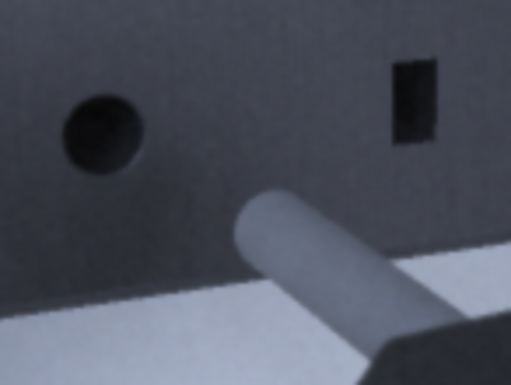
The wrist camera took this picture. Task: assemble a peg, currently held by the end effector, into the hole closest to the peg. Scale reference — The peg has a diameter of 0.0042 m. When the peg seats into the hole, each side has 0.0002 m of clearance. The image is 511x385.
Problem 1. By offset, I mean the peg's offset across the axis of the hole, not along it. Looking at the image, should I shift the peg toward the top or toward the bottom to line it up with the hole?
Shift it toward the top of the image.
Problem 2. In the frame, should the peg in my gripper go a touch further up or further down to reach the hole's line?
up
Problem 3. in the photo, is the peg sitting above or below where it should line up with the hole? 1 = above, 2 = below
2
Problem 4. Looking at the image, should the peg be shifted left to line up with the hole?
Yes
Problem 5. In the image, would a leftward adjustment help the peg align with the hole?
Yes
